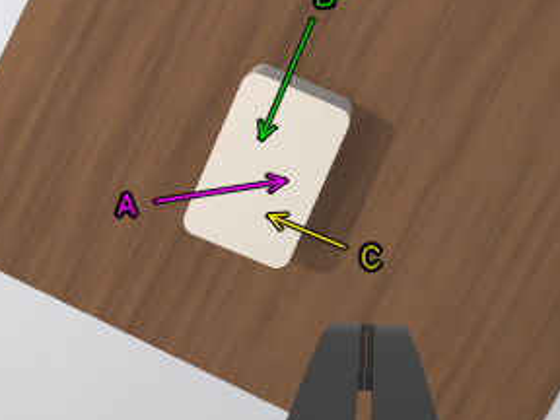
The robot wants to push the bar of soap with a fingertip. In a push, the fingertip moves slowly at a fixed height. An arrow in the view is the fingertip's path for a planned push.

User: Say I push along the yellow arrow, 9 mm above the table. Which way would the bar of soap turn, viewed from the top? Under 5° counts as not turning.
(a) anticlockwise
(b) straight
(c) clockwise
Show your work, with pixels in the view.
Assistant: The push goes from (344, 247) to (269, 215).
In the view, it goes mostly left.
The center of mass is at (270, 163).
The push's line passes below the center of mass.
Pushing left, below the center of mass, turns it clockwise.
Answer: c
